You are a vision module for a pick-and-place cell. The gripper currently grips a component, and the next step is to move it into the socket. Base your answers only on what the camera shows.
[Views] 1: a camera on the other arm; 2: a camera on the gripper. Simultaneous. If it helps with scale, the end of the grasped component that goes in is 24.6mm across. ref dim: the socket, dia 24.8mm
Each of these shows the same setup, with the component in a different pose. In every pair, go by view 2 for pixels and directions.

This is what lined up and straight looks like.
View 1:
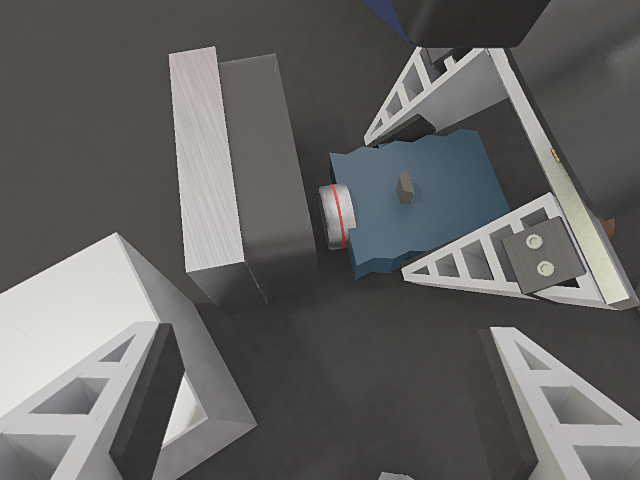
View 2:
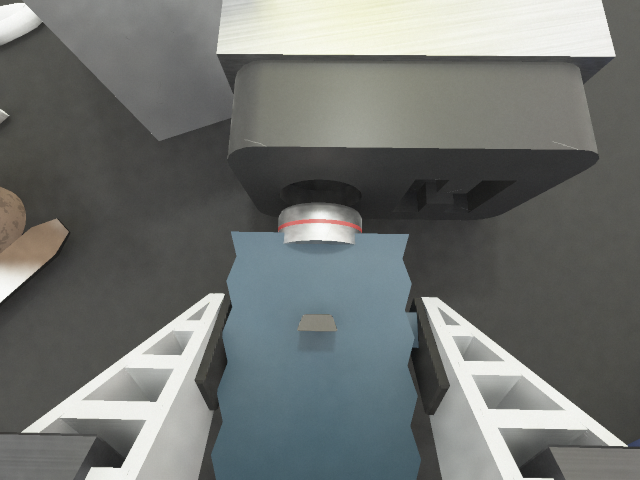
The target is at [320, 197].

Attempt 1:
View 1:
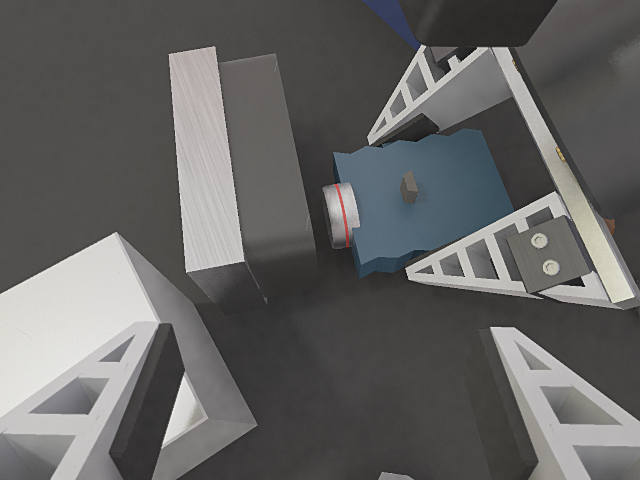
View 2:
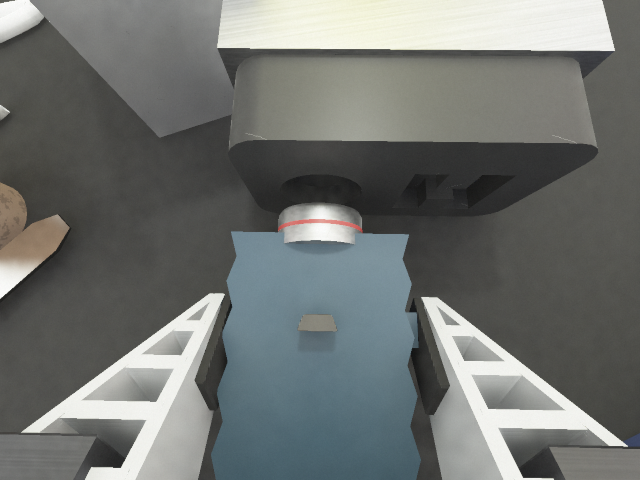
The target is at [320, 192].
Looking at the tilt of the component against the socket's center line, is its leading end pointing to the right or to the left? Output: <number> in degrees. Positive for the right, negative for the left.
0.0
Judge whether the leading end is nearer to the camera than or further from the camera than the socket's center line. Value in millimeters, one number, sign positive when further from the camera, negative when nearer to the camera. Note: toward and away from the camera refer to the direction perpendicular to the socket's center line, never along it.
0.0
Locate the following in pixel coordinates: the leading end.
[320, 216]
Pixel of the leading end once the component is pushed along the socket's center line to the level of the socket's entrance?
[320, 192]

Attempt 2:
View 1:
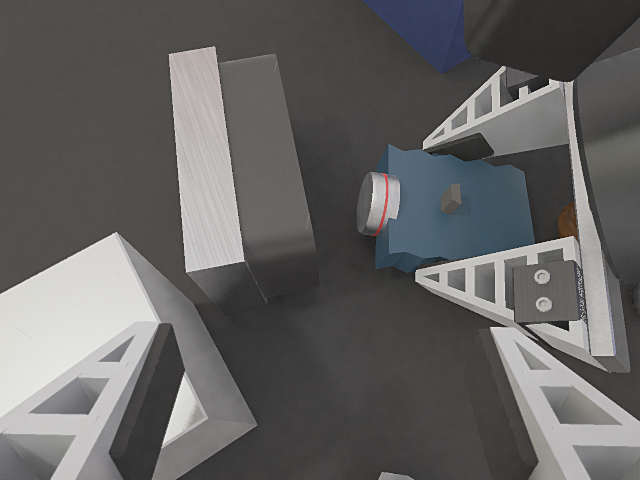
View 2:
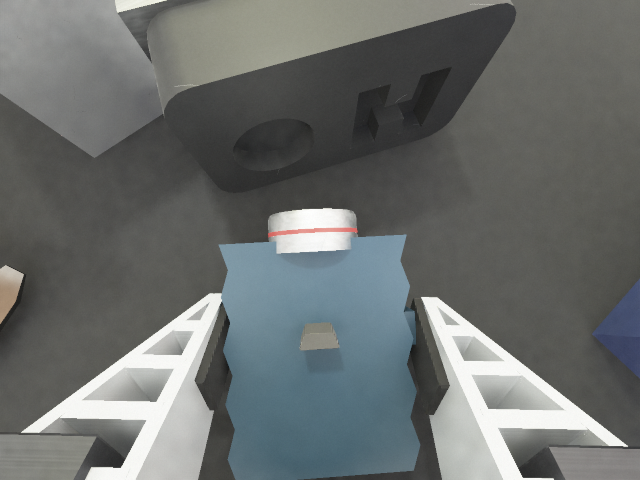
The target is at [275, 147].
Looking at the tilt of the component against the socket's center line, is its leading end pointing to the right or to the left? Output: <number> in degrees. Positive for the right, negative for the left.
15.1
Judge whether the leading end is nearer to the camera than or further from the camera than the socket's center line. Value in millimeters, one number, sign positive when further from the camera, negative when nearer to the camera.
1.0
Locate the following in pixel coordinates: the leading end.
[311, 214]
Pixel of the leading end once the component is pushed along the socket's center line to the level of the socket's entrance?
[288, 145]

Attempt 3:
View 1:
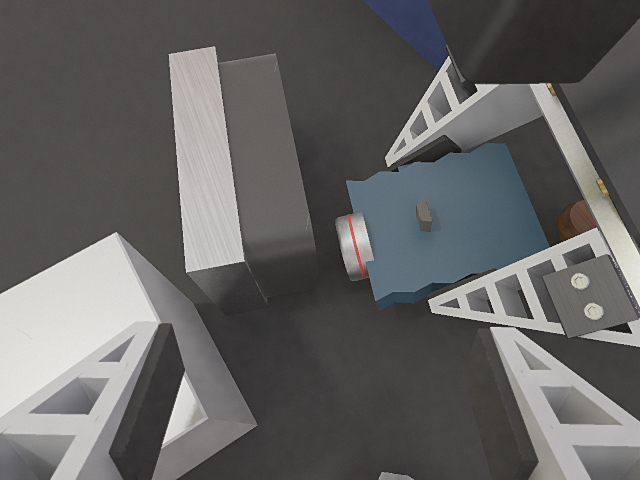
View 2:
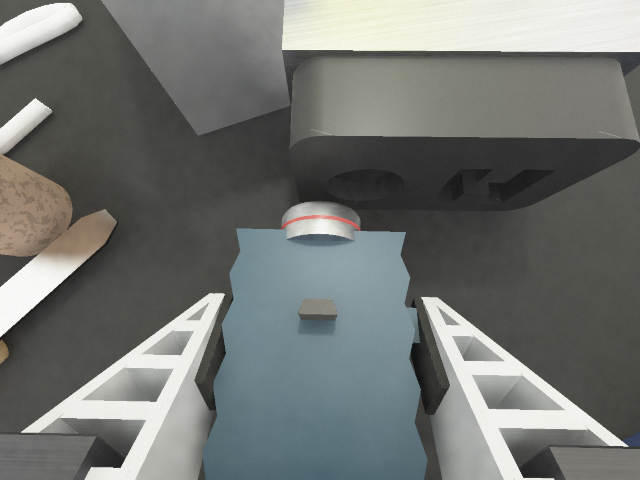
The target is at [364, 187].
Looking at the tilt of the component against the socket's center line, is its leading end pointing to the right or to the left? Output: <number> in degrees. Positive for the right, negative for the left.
-0.2
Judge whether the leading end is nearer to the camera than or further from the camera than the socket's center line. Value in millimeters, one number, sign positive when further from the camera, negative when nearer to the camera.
0.1
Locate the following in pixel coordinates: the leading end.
[321, 220]
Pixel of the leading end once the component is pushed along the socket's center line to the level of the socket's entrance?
[321, 187]

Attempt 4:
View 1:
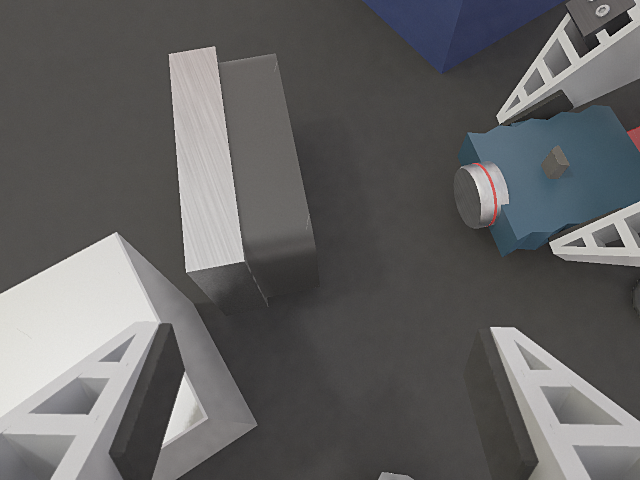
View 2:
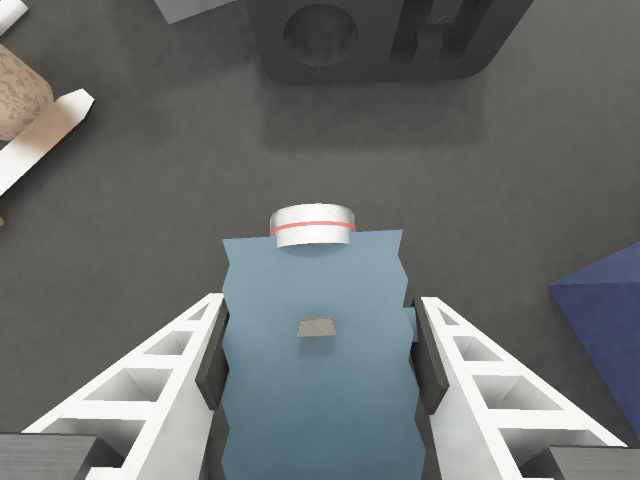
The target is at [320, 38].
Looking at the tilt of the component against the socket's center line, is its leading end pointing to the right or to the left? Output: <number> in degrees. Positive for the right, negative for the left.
-2.3
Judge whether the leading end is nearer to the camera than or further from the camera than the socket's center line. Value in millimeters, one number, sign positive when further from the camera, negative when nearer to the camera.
-1.3
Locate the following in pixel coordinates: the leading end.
[312, 215]
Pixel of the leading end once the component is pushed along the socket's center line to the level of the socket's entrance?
[310, 35]

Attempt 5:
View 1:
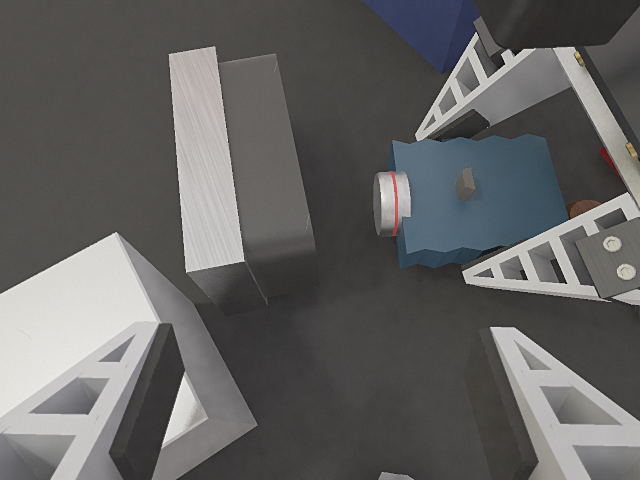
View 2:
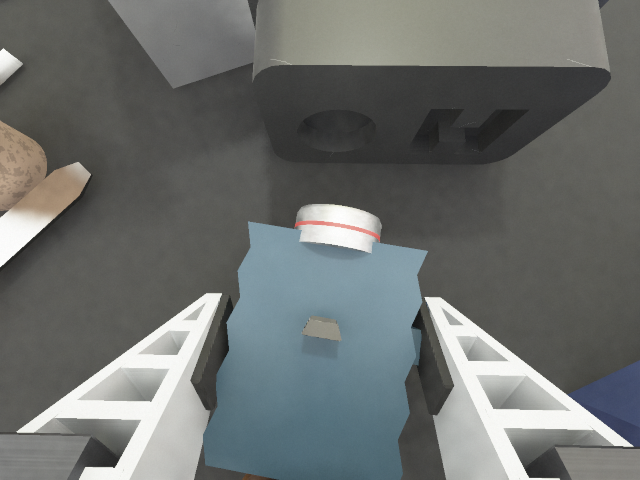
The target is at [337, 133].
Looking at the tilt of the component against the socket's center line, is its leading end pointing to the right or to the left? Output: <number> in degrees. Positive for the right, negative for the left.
8.7
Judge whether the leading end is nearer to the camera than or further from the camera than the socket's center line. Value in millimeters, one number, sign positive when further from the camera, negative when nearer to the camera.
-1.7
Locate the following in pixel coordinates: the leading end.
[339, 216]
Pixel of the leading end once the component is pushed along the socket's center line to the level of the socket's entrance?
[340, 130]
